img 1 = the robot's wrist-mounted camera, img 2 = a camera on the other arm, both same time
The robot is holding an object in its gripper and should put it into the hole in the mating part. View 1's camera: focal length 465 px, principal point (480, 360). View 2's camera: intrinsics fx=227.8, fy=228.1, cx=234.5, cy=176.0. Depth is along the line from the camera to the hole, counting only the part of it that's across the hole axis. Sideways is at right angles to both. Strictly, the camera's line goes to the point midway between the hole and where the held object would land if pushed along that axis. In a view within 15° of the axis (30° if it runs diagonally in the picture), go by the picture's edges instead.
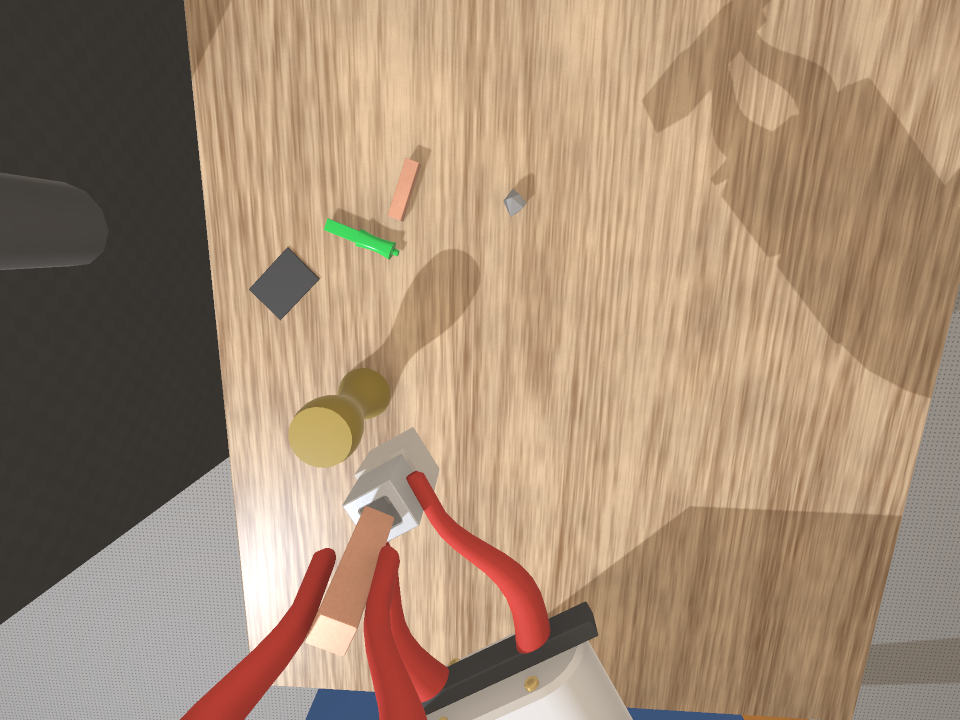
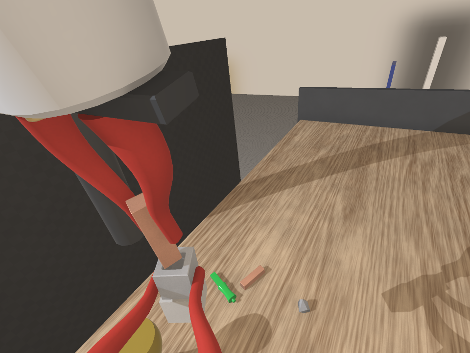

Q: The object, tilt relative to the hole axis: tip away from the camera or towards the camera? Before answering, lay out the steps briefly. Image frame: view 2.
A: If it were straight, the object would be seen about 42° from end-on
It's seen about 40° from end-on
Its rear end leans 42 - 40 = 2° towards the camera, so its tip points away from the camera
Answer: Away

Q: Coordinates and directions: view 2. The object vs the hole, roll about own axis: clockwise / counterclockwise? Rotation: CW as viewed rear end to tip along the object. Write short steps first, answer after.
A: Across its tip, its midline runs from (161, 262) to (178, 251)
Matched to the hole, that would run from (160, 257) to (179, 256)
So it's rolled about 36° counterclockwise
Answer: Counterclockwise

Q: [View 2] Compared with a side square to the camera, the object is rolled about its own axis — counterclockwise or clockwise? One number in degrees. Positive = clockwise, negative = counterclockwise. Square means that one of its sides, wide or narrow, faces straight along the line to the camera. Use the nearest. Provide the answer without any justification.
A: -1

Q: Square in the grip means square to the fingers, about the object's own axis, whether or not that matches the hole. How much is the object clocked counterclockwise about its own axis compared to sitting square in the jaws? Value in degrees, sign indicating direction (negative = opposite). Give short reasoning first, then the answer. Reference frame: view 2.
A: Across its tip, its midline runs from (161, 262) to (178, 251)
Square in the fingers, that would run from (163, 265) to (176, 249)
So it's rolled about 28° clockwise
Answer: -28

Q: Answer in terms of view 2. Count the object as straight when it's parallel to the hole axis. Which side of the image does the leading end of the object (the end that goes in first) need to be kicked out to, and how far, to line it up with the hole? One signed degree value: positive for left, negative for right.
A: 6°

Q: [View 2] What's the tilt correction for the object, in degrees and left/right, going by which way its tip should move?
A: 6° left

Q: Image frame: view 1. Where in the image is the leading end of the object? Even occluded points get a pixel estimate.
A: (374, 523)

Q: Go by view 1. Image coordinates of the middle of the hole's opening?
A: (380, 516)

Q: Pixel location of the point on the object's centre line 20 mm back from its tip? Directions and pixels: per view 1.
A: (356, 568)

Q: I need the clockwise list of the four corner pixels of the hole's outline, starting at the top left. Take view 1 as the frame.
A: (358, 510), (385, 495), (402, 521), (375, 536)

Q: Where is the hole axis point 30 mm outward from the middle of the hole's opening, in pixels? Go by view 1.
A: (354, 575)

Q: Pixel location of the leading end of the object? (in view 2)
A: (170, 256)

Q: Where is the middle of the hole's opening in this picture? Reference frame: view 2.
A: (174, 260)

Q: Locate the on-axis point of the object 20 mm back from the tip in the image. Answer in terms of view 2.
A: (157, 233)

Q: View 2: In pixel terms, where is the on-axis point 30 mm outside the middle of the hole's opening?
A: (160, 219)

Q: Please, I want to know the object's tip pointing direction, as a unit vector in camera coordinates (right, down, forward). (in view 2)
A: [0.14, 0.78, 0.60]

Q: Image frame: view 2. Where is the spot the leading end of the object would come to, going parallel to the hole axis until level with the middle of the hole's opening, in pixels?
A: (171, 260)

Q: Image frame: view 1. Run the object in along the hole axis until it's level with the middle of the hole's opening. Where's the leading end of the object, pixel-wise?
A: (376, 518)
